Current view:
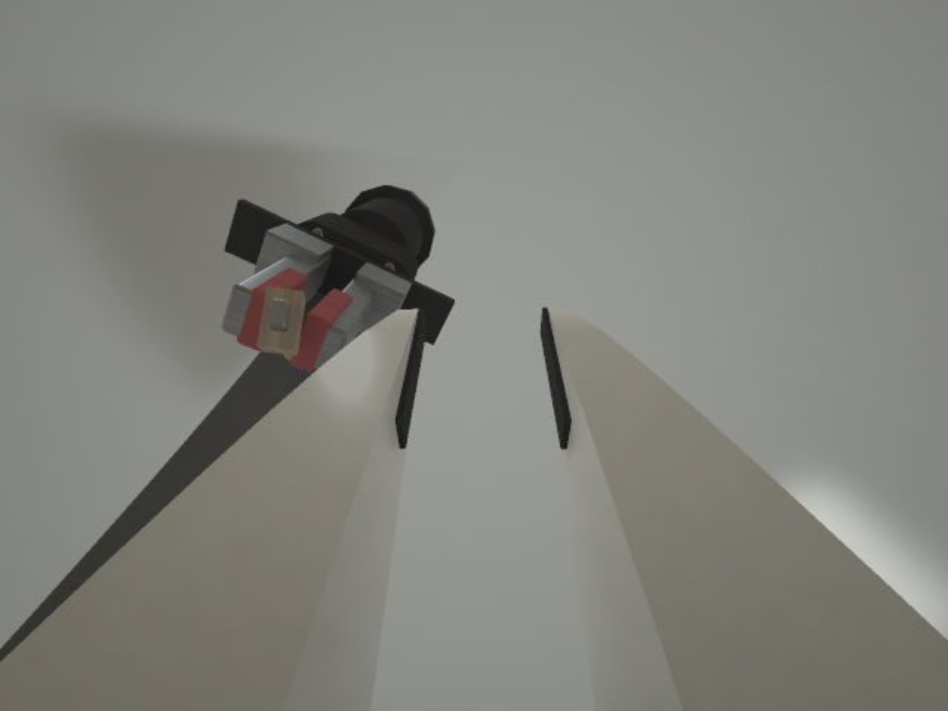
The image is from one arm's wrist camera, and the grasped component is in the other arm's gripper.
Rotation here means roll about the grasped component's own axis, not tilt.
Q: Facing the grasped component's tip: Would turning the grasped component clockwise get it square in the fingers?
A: Yes

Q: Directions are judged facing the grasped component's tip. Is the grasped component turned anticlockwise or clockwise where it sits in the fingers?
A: Anticlockwise

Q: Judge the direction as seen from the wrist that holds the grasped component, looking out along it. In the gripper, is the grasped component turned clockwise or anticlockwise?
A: Clockwise

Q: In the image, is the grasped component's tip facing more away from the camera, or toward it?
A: Toward
